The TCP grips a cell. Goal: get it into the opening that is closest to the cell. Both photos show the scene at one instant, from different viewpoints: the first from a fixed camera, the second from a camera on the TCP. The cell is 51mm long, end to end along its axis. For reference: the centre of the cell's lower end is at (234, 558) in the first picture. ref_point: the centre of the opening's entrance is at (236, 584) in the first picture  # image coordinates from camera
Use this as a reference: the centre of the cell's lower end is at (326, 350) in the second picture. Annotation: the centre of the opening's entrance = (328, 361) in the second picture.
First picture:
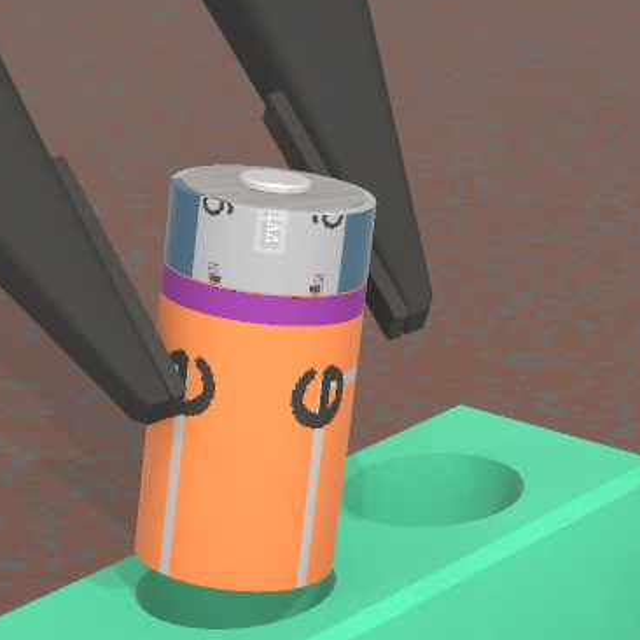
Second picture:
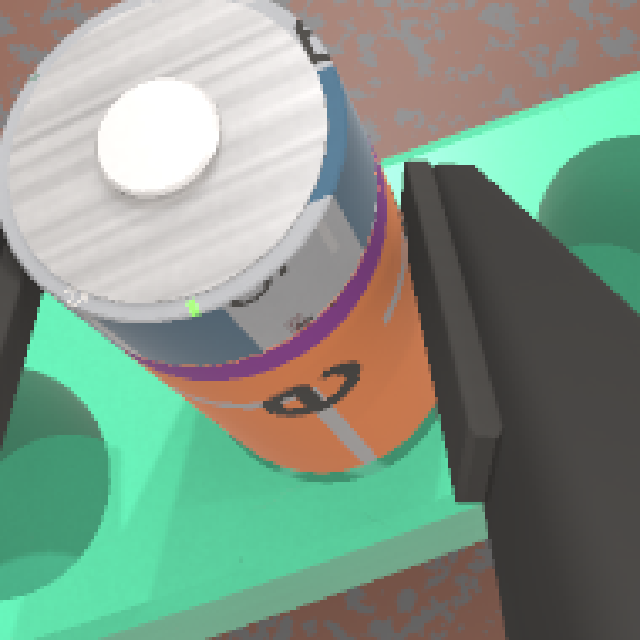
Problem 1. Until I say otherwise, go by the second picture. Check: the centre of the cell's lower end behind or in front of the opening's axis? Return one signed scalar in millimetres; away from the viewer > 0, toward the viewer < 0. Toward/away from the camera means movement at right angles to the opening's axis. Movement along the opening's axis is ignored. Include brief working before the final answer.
The second picture: tip at (326, 350), opening at (328, 361)
The first picture: tip at (234, 558), opening at (236, 584)
Let g be the gap along the axis, d the offset away from the second picture's camera, and s the offset to the right in the second picture
s ≈ 0.0 mm
In the second picture it looks 1.1 mm out along the axis: 0.29 g + 0.96 d = 1.1
In the first picture it looks 3.5 mm out along the axis: 0.91 g - 0.37 d - 0.21 s = 3.5
Solving: g = 3.8 mm, d = 0.0 mm
So: 0.0

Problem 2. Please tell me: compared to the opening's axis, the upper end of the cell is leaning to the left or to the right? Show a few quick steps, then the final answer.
Tip at (326, 350)
50 mm back along its center line: (161, 142)
If it were straight, that would be at (296, 132)
The difference has a component of 136.3 px to the left
At about 14.7 px/mm, that's 136.3 / 14.7 = 9.3 mm
Its upper end leans asin(9.3 / 50) = 11° that way, so its tip points to the right
So: Left

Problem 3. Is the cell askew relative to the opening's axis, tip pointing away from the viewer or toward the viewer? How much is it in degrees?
1° toward

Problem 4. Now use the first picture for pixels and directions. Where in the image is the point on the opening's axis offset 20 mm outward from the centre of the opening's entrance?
(225, 443)

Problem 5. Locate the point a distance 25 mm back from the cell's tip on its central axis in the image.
(254, 375)

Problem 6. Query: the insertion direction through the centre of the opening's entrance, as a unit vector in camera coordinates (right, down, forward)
[0.03, 0.94, 0.34]

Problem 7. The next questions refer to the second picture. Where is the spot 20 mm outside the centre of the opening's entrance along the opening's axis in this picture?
(320, 299)

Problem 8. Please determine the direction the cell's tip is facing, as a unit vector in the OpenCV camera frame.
[0.38, 0.28, 0.88]

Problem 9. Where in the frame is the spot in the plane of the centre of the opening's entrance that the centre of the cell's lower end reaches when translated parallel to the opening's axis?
(327, 361)

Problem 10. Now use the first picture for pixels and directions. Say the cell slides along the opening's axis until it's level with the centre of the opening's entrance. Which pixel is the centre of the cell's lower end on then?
(236, 584)

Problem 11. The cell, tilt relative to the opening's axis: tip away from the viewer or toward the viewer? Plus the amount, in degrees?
4° toward

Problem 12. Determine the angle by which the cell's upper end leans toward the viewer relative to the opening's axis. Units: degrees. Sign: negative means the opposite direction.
-4
